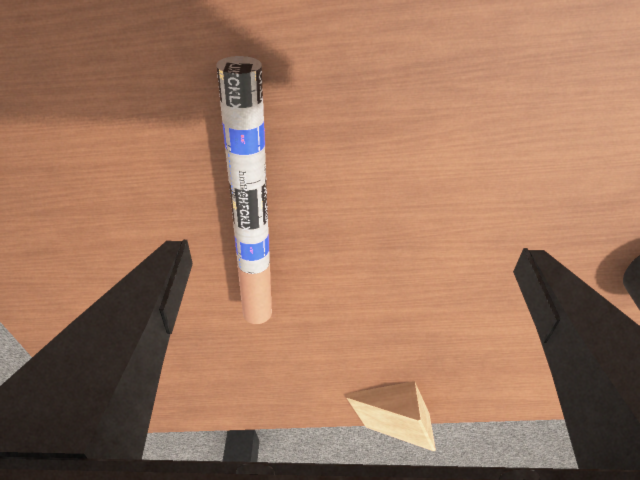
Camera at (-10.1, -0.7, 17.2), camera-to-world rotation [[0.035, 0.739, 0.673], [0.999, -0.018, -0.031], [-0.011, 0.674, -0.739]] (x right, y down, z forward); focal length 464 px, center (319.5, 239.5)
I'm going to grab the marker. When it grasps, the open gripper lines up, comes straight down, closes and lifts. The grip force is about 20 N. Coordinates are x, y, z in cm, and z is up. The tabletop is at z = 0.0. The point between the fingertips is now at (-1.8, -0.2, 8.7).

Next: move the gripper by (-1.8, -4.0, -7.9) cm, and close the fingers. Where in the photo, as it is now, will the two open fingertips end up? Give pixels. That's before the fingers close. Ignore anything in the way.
(116, 65) and (350, 71)

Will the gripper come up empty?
No

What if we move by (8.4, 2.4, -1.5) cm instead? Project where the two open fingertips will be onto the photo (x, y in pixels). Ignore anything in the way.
(303, 377) and (513, 381)

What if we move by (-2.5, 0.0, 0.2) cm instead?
(163, 174) and (550, 185)

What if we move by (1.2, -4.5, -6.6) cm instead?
(118, 157) and (338, 162)
